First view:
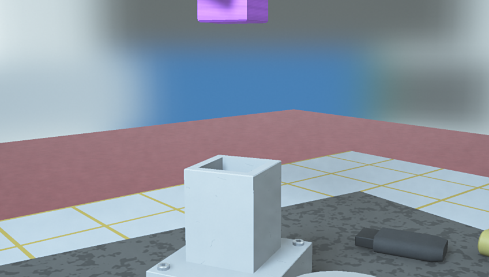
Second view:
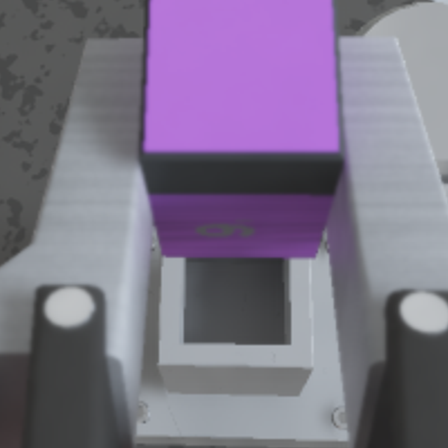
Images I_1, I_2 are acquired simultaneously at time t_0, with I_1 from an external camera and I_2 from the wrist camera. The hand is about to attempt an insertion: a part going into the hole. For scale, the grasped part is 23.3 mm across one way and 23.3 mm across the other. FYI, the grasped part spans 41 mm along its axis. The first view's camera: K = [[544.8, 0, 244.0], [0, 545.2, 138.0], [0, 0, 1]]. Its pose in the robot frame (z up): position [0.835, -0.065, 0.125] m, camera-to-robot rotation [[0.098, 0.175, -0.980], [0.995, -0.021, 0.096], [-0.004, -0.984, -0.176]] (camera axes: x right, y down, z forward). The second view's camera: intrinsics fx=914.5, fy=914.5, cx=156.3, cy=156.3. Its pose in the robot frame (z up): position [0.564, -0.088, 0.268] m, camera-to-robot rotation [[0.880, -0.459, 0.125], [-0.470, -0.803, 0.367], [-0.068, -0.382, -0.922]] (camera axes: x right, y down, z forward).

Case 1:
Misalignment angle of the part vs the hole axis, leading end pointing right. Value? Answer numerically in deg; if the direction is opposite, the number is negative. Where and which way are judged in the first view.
0
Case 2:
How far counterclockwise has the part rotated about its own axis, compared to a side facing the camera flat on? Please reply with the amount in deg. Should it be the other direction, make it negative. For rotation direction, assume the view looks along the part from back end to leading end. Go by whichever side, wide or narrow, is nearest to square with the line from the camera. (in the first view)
-25
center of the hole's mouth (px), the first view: (234, 164)
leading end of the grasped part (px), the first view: (233, 22)
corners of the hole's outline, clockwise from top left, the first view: (198, 167), (222, 157), (268, 161), (247, 172)
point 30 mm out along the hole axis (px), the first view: (233, 99)
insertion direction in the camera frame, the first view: [0.00, 0.98, 0.18]
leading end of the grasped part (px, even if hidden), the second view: (238, 187)
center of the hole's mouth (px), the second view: (235, 289)
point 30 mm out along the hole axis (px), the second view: (236, 250)
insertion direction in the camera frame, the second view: [0.07, 0.38, 0.92]
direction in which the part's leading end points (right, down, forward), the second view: [0.08, 0.38, 0.92]
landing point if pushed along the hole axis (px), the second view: (234, 288)
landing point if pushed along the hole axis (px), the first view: (234, 164)
